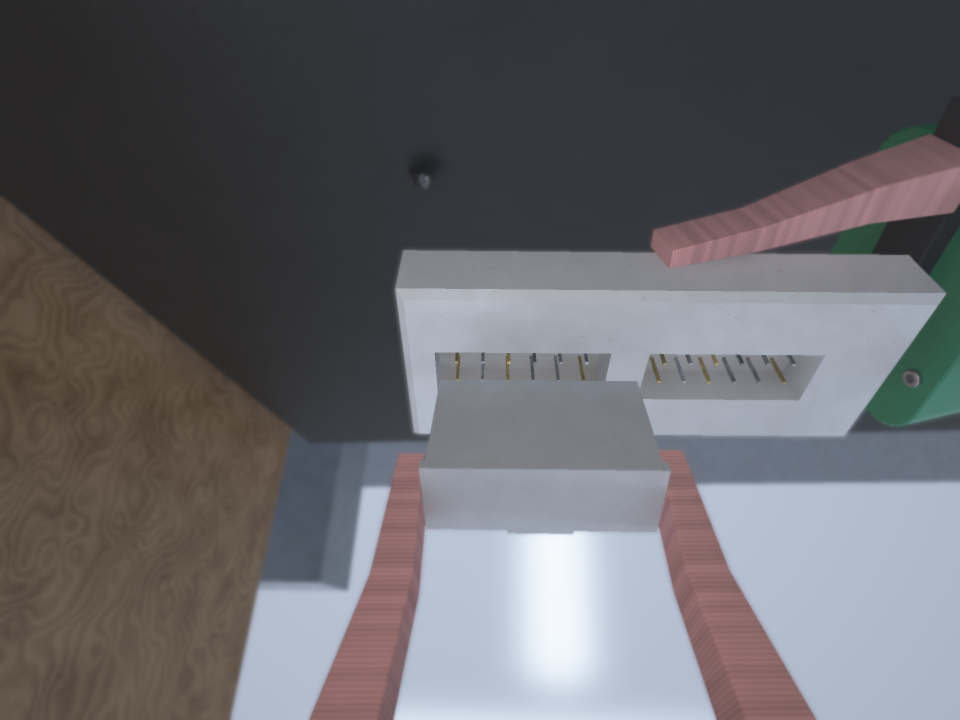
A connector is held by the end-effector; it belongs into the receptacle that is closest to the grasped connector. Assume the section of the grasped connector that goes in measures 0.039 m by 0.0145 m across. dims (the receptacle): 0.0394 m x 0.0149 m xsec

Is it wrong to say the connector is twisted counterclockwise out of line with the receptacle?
No
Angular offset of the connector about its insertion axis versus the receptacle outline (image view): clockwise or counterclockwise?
counterclockwise
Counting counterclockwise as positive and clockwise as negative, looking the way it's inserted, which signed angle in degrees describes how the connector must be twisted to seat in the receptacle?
-2°
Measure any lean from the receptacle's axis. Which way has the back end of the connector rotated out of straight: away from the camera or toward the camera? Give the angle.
Toward the camera, 10°
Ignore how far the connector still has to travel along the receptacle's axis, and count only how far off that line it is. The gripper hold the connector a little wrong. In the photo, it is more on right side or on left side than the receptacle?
Right side
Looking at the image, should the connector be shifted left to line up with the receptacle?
Yes
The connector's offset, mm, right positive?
2.9 mm
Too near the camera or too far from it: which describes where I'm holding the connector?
Too near the camera.
